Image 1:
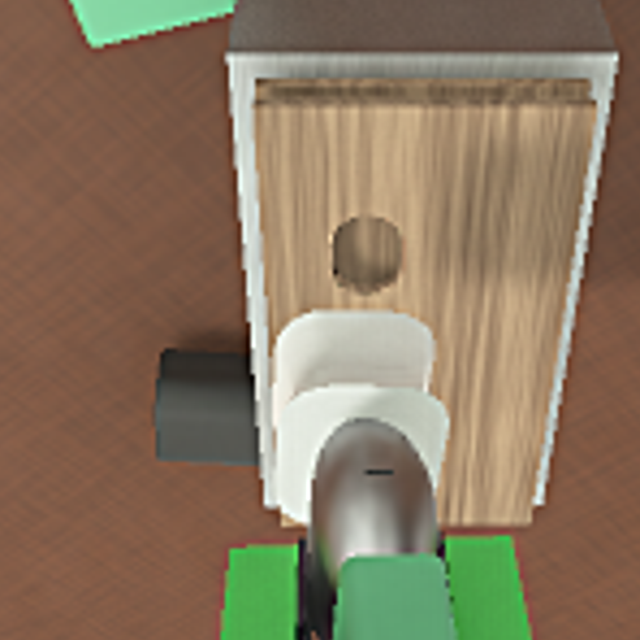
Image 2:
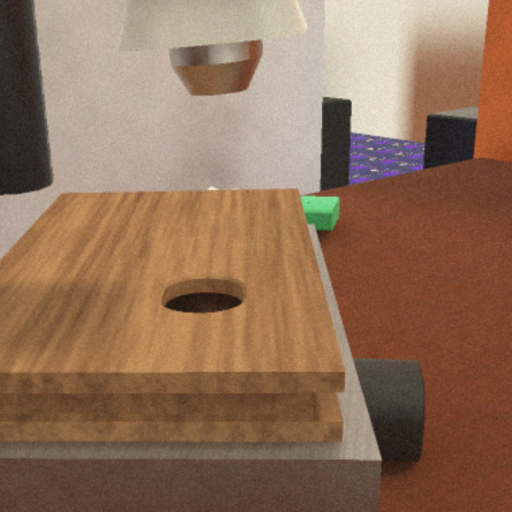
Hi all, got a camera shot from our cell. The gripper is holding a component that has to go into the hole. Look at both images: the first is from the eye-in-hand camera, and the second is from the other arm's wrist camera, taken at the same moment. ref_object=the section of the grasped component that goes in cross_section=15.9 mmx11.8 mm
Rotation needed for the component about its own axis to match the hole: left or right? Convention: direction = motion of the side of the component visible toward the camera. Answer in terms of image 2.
Right
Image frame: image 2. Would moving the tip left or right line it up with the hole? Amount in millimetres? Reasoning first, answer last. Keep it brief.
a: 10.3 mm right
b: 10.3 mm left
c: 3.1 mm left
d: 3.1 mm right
Tip at (219, 90), hole at (202, 292)
Gap along the axis ≈ 29.9 mm
Pushed straight in, it lands at (223, 299)
Its miss has a component of 20.8 px right
Scale that way ≈ 6.67 px/mm
Offset = 20.8 / 6.67 = 3.1 mm
Answer: c
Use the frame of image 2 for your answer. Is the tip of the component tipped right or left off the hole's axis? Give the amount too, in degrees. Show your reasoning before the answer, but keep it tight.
Tip at (219, 90)
10 mm back along its center line: (213, 10)
If it were straight, that would be at (218, 10)
The difference has a component of 4.9 px left
At about 7.71 px/mm, that's 4.9 / 7.71 = 0.6 mm
Its back end leans asin(0.6 / 10) = 3° that way, so its tip points right
Answer: Right, 3°
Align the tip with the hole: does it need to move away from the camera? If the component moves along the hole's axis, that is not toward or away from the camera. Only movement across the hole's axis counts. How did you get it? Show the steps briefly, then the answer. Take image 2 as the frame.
Image 2: tip at (219, 90), hole at (202, 292)
Image 1: tip at (349, 355), hole at (366, 257)
Let g be the gap along the axis, d the offset away from image 2's camera, and s the offset to the right in image 2
s ≈ 3.1 mm
In image 2 it looks 27.1 mm out along the axis: 0.94 g + 0.33 d = 27.1
In image 1 it looks 14.9 mm out along the axis: 0.58 g + 0.81 d + 0.01 s = 14.9
Solving: g = 29.9 mm, d = -3.1 mm
Answer: Yes
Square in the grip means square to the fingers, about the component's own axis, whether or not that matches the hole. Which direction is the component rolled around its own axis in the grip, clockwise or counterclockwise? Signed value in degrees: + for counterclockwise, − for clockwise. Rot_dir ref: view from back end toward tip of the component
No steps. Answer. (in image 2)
-7
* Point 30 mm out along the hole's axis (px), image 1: (369, 370)
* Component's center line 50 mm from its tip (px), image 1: (376, 614)
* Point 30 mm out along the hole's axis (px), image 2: (196, 87)
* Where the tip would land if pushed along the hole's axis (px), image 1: (348, 242)
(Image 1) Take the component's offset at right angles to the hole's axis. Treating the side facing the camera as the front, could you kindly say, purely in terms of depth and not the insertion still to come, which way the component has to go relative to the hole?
Toward the back
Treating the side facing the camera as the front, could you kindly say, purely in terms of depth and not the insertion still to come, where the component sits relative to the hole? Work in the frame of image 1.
In front of it
